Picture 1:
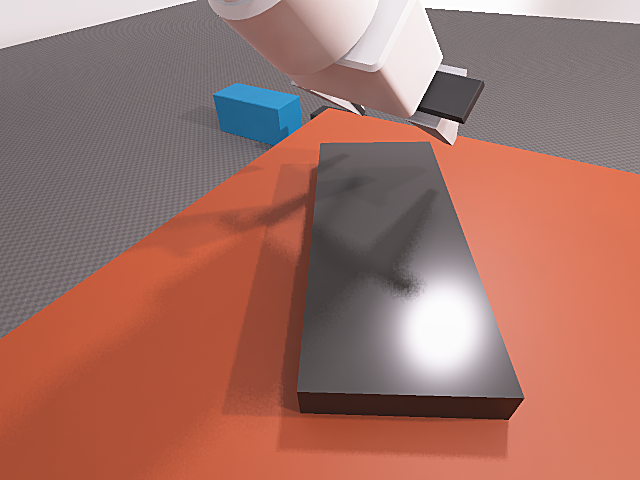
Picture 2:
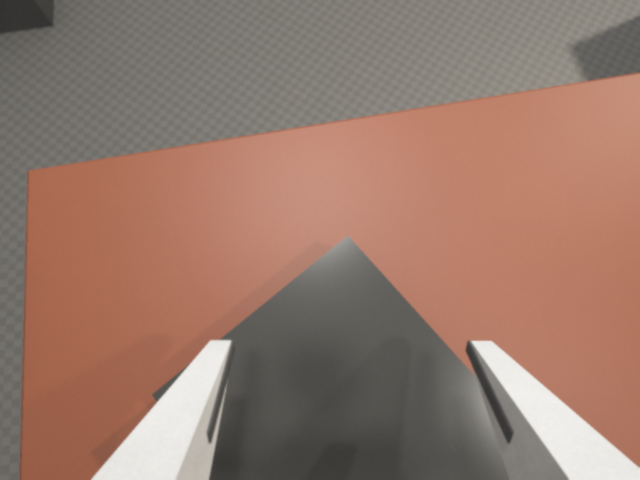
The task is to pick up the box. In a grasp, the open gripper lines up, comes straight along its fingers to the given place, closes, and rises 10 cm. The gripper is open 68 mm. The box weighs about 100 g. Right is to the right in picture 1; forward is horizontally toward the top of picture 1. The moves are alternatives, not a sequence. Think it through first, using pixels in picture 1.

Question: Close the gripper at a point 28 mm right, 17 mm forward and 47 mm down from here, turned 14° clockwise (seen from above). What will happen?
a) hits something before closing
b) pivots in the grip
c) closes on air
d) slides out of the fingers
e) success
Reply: Open fingertips: [399, 153] and [458, 187]
Their height above the table: 3 mm
Way in: a finger hits the box at [443, 178].
Answer: a

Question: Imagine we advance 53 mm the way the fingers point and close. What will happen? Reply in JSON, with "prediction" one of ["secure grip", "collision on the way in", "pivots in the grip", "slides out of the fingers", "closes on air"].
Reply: Open fingertips: [388, 140] and [460, 166]
Their height above the table: 12 mm
Way in: clear.
The fingers overlap it by 14 mm from their tips.
They meet a corner or a slope.
That's too steep for friction to hold.
Answer: {"prediction": "slides out of the fingers"}
